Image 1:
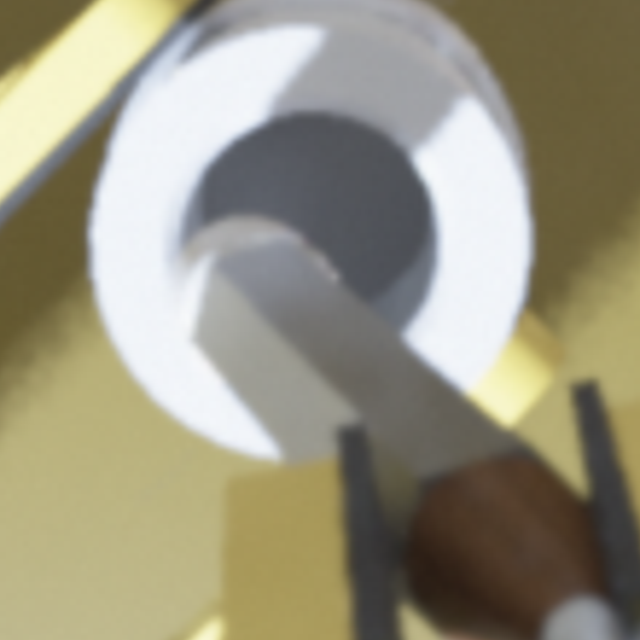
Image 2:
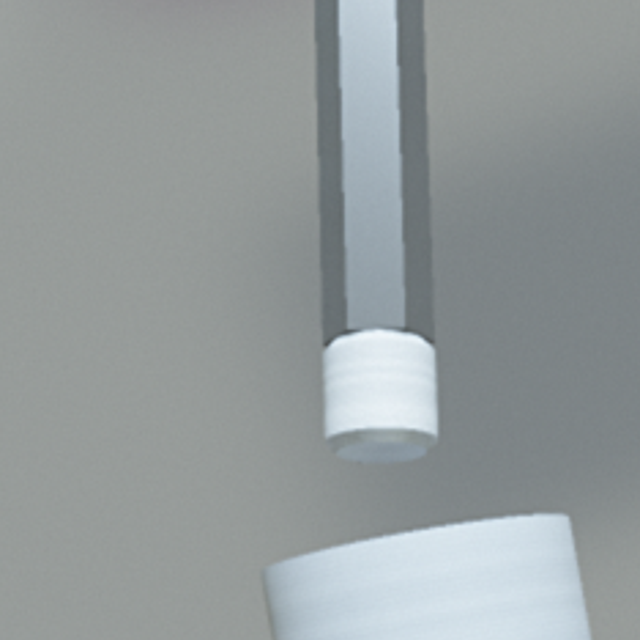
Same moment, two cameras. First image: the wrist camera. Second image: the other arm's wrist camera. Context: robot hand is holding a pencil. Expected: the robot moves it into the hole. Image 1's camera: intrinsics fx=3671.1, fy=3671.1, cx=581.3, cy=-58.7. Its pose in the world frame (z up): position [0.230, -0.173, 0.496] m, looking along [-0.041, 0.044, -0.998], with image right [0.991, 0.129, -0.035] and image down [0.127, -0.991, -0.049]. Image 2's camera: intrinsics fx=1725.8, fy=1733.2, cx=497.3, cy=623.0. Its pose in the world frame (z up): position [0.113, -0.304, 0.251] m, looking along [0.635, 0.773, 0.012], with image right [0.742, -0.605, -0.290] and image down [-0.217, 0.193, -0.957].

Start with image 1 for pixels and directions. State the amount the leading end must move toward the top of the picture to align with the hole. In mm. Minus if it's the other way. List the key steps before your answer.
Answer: Leading end at (242, 293), hole at (311, 244)
Gap along the axis ≈ 8.0 mm
Pushed straight in, it lands at (246, 278)
Its miss has a component of 34.3 px toward the bottom of the picture
Scale that way ≈ 15.62 px/mm
Offset = 34.3 / 15.62 = 2.2 mm
=> 2.2

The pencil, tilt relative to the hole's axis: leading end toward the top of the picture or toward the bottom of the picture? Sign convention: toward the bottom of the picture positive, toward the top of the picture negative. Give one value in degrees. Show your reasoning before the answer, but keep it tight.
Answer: Leading end at (242, 293)
50 mm back along its center line: (387, 440)
If it were straight, that would be at (207, 416)
The difference has a component of 28.9 px toward the bottom of the picture
At about 20.65 px/mm, that's 28.9 / 20.65 = 1.4 mm
Its back end leans asin(1.4 / 50) = 2° that way, so its leading end points toward the top of the picture
=> -2
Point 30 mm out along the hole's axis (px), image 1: (302, 300)
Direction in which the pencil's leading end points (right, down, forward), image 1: [-0.23, -0.05, 0.97]
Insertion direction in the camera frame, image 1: [-0.06, -0.02, 1.00]
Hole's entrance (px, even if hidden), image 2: (415, 546)
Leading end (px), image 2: (381, 452)
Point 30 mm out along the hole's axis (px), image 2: (355, 212)
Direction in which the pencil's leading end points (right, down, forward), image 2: [0.04, 0.99, -0.14]
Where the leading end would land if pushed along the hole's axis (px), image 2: (398, 544)

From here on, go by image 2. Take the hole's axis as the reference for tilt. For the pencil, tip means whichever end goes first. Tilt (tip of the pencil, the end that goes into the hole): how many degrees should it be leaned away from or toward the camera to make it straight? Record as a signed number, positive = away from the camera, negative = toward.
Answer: 6°
